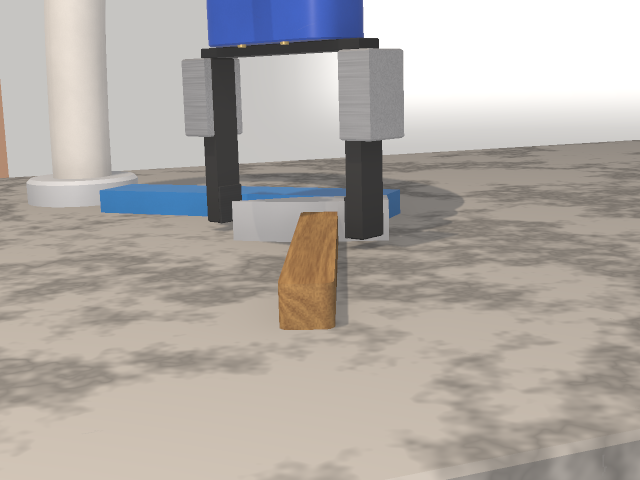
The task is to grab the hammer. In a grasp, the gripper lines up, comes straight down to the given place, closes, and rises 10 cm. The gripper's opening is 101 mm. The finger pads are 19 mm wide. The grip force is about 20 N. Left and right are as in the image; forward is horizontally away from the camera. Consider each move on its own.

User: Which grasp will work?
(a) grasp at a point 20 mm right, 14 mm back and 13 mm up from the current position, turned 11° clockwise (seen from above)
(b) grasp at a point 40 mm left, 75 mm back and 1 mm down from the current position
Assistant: (a)
